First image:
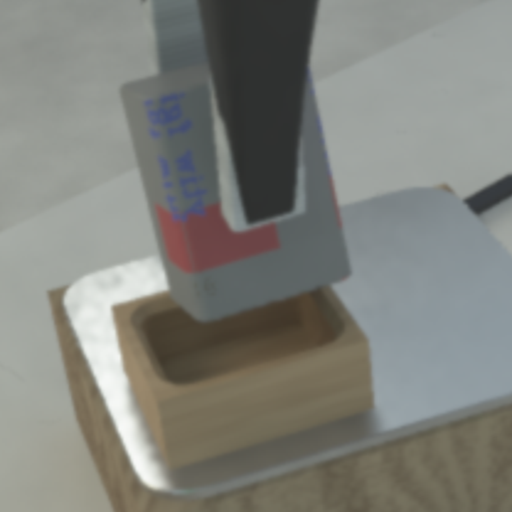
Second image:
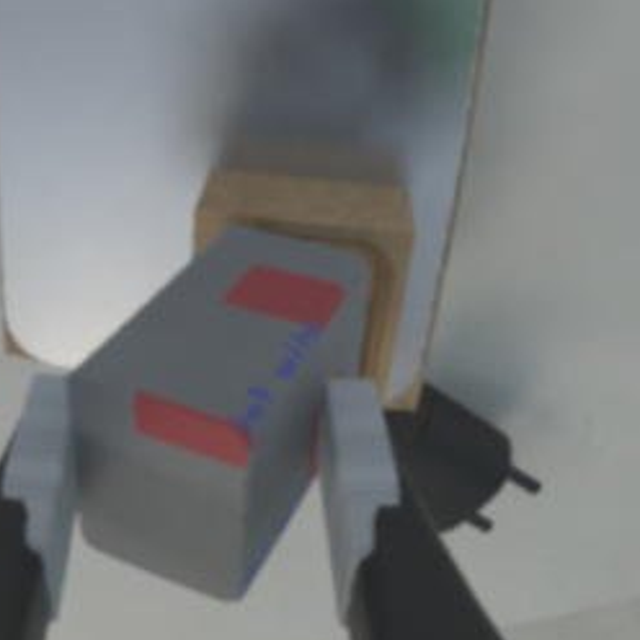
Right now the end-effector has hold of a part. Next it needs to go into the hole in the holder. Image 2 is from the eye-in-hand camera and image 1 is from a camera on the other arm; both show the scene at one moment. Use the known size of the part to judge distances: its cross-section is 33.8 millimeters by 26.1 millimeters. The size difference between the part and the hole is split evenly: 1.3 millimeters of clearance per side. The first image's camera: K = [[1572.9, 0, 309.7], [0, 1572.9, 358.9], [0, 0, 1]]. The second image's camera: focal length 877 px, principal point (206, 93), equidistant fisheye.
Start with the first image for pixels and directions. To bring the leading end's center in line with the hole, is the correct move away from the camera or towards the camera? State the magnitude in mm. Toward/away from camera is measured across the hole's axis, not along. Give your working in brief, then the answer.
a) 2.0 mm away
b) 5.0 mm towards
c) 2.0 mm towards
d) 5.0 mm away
The first image: leading end at (260, 287), hole at (236, 322)
The second image: leading end at (289, 325), hole at (291, 334)
Let g be the gap along the axis, d the offset away from the first image's camera, and s the offset to the right in the first image
s ≈ 6.0 mm
In the first image it looks 6.5 mm out along the axis: 0.82 g + 0.57 d - 0.01 s = 6.5
In the second image it looks -0.5 mm across the axis (right is positive): -0.97 d + 0.24 s = -0.5
Solving: g = 6.6 mm, d = 2.0 mm
Final answer: c
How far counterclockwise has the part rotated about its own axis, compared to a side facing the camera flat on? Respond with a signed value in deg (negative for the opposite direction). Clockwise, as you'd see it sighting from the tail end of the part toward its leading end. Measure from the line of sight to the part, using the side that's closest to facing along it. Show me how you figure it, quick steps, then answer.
Across its leading end, its midline runs from (186, 309) to (332, 265)
Square to the camera, that would run from (183, 304) to (336, 270)
So it's rolled about 14° counterclockwise
Final answer: 14
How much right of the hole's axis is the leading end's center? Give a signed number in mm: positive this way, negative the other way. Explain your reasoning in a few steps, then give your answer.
Leading end at (260, 287), hole at (236, 322)
Gap along the axis ≈ 6.5 mm
Pushed straight in, it lands at (263, 312)
Its miss has a component of 28.5 px right
Scale that way ≈ 4.77 px/mm
Offset = 28.5 / 4.77 = 6.0 mm
Final answer: 6.0
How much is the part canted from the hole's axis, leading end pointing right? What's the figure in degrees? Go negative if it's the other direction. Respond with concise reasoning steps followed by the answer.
Leading end at (260, 287)
10 mm back along its center line: (249, 241)
If it were straight, that would be at (254, 246)
The difference has a component of 4.1 px left
At about 4.88 px/mm, that's 4.1 / 4.88 = 0.8 mm
Its tail end leans asin(0.8 / 10) = 5° that way, so its leading end points right
Final answer: 5
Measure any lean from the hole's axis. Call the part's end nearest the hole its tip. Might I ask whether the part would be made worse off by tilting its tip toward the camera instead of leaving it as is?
Yes
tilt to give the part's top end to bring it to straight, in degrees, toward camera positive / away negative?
+17°
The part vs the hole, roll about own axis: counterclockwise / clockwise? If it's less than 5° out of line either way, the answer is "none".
none
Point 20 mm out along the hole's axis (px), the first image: (224, 241)
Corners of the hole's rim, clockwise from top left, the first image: (134, 310), (294, 266), (341, 334), (171, 383)
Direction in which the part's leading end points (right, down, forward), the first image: [0.20, 0.92, 0.33]
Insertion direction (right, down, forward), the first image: [0.09, 0.80, 0.59]
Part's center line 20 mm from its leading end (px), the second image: (239, 390)
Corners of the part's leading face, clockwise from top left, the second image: (225, 223), (369, 257), (349, 419), (220, 381)
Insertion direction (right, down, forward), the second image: [0.16, -0.32, 0.94]
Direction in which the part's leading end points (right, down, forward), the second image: [0.45, -0.28, 0.85]
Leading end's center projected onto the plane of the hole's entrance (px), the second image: (292, 304)
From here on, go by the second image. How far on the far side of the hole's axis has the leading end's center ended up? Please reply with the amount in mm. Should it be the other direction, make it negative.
-6.3
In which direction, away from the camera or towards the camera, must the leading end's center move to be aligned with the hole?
Away
